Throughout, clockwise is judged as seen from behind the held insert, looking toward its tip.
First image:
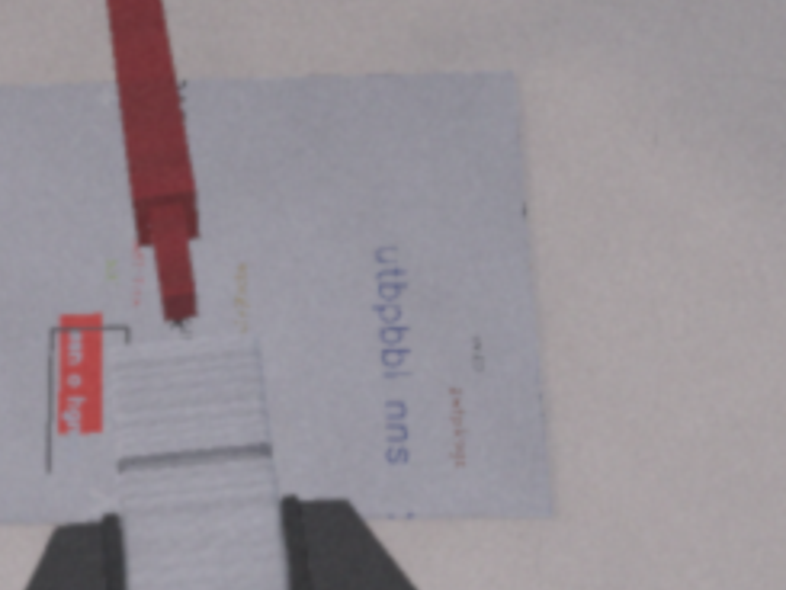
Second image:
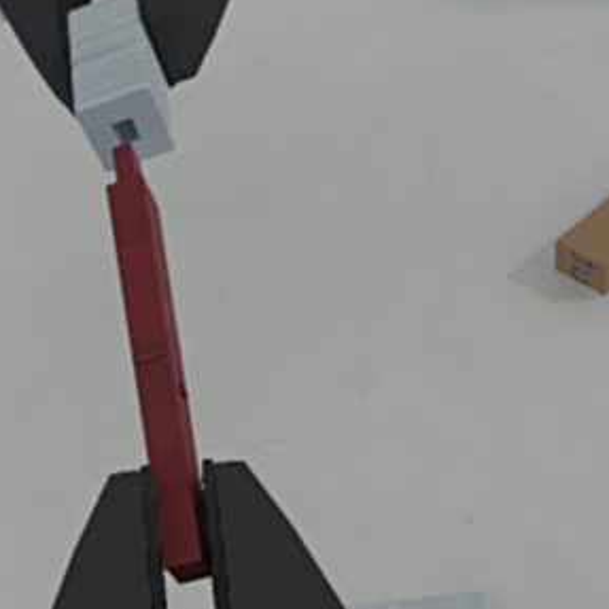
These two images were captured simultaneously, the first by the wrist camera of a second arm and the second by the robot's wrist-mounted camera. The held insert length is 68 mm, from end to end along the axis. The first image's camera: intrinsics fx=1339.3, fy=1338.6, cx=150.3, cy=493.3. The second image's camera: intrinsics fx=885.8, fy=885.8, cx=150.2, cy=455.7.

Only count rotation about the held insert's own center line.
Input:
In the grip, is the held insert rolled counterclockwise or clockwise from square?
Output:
Counterclockwise
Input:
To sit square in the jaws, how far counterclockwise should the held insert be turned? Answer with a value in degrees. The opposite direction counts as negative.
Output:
-15
